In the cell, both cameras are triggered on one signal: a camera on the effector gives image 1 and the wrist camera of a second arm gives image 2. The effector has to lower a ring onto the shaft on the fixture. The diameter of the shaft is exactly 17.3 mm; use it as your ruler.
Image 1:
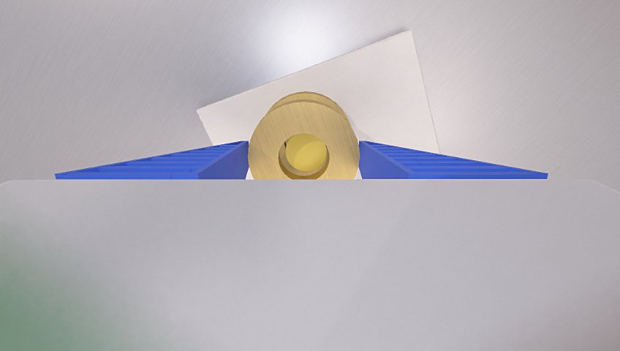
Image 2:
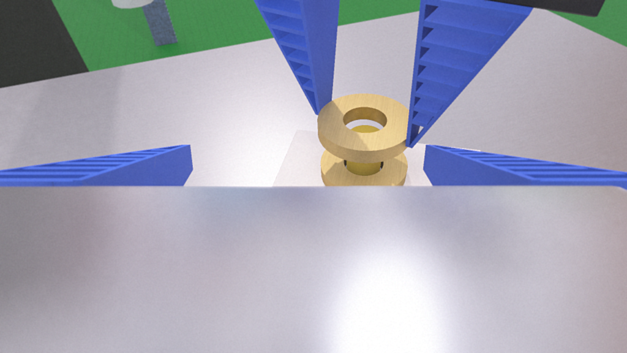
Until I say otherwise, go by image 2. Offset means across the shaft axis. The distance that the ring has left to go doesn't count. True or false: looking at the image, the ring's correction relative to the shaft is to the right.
True
